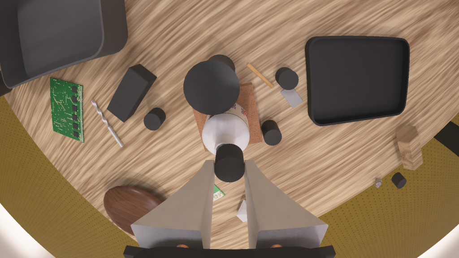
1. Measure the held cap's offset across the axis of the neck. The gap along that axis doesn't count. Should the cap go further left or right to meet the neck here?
left

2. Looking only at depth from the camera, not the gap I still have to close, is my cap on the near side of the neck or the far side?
It's on the near side.
